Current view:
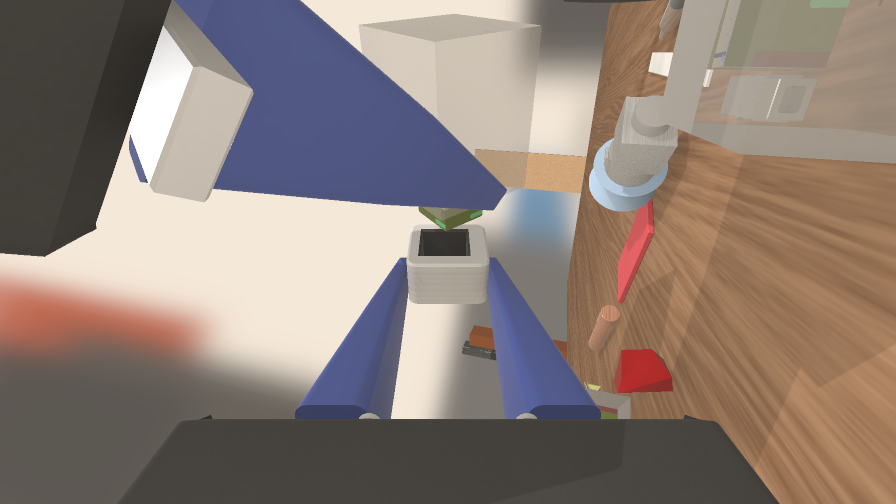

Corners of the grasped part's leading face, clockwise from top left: (420, 212), (454, 199), (480, 216), (445, 231)

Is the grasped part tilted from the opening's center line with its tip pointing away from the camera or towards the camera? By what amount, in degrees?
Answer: 3° away
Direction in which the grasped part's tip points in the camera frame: [0.02, 0.80, 0.60]
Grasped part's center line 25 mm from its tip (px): (449, 163)
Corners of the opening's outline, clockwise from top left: (422, 230), (466, 230), (468, 254), (420, 254)
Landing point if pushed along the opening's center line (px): (450, 242)

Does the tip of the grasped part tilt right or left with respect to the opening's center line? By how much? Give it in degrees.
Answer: 1° right

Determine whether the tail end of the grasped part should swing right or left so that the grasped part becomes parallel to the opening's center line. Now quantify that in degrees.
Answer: 1° right
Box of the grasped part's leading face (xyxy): [420, 199, 480, 231]
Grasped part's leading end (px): (450, 214)
